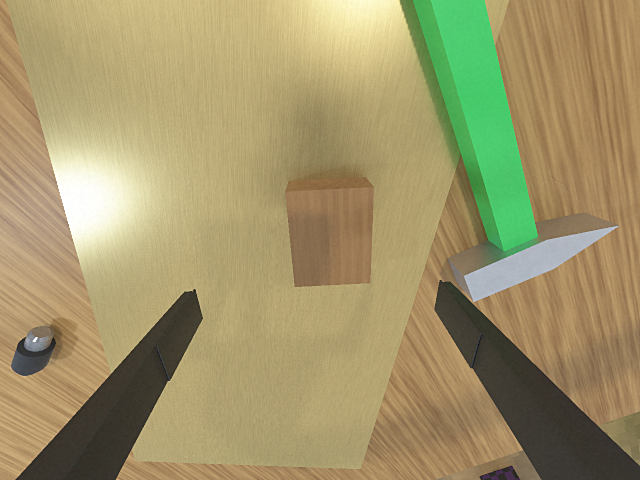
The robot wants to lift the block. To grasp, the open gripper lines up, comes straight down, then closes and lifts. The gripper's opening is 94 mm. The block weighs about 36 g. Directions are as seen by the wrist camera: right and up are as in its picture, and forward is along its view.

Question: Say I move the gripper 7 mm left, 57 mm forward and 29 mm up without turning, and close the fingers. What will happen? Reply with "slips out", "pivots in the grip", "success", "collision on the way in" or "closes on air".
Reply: success

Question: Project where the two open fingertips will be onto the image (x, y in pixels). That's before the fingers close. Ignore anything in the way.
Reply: [229, 233] and [385, 228]

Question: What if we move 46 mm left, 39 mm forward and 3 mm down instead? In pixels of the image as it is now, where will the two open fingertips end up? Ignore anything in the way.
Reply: [144, 292] and [320, 285]

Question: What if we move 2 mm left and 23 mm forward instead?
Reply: [215, 293] and [412, 286]

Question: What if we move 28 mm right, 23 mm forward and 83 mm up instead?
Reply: [278, 119] and [473, 113]

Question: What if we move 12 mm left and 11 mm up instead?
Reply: [168, 275] and [406, 266]

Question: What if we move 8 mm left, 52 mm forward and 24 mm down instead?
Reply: [225, 324] and [386, 318]

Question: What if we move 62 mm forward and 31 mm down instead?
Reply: [243, 331] and [394, 325]

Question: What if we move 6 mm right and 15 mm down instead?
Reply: [215, 342] and [452, 333]

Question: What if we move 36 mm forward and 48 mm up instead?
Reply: [229, 196] and [407, 190]
